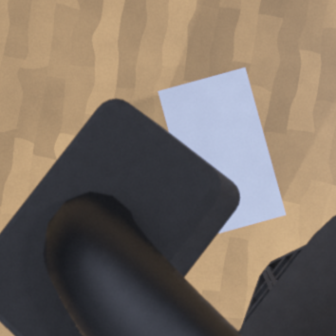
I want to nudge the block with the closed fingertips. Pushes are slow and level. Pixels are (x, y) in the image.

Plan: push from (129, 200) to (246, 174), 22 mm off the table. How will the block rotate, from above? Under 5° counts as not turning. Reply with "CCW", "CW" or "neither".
CCW
